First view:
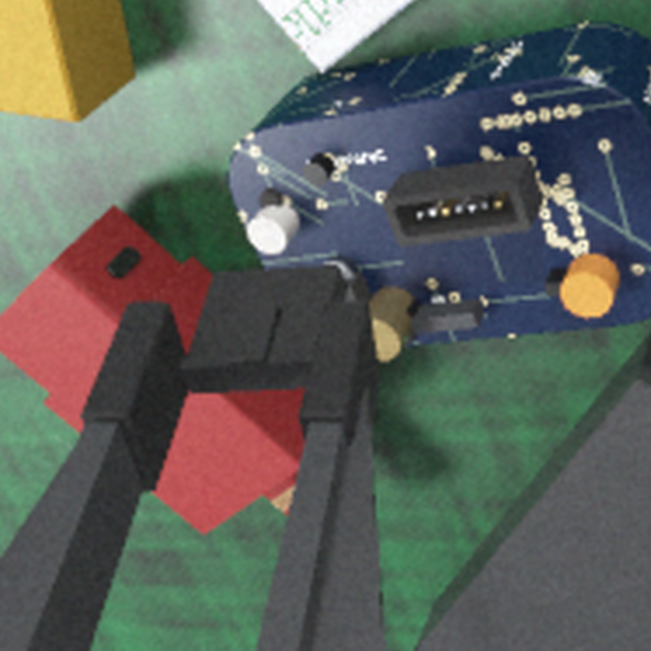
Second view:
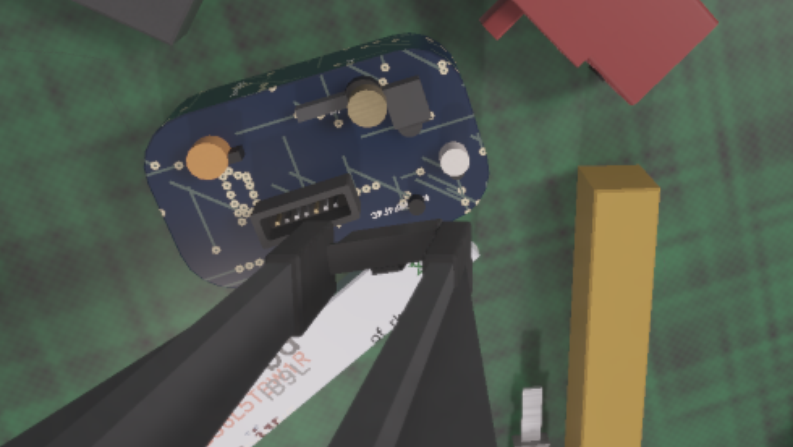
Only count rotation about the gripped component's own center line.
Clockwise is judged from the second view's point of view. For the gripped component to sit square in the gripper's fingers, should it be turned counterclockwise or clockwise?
clockwise

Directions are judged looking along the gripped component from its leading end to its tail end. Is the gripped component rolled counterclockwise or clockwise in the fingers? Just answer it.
clockwise

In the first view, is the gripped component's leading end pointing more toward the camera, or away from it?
away

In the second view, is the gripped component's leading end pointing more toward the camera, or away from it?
away

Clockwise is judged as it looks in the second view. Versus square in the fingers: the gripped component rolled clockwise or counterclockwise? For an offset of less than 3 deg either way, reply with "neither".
counterclockwise
